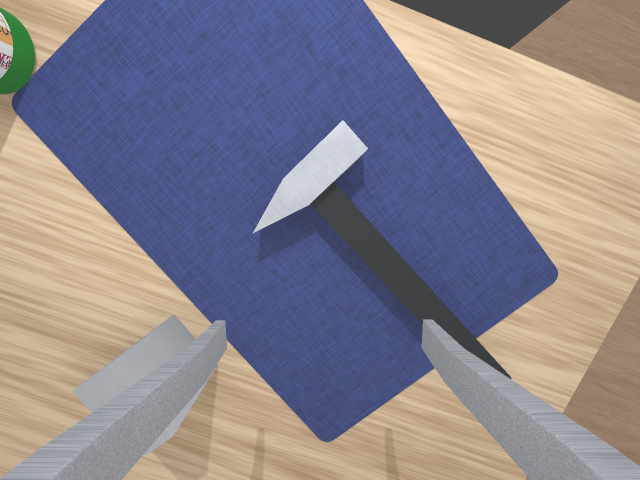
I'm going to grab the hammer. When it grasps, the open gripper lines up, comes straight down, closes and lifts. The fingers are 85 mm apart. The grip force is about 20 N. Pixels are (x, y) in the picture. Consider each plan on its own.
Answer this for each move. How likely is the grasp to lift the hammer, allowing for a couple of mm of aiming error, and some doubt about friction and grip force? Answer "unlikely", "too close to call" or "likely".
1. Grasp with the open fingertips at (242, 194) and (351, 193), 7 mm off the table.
too close to call
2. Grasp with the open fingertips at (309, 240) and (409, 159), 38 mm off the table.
unlikely
